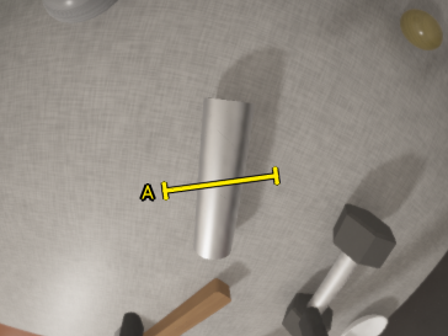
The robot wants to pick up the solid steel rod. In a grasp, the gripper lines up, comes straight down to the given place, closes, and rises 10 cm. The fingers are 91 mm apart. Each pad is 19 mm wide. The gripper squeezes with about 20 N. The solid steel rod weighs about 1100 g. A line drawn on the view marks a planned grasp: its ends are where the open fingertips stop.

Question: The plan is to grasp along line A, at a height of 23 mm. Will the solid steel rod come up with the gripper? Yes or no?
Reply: No
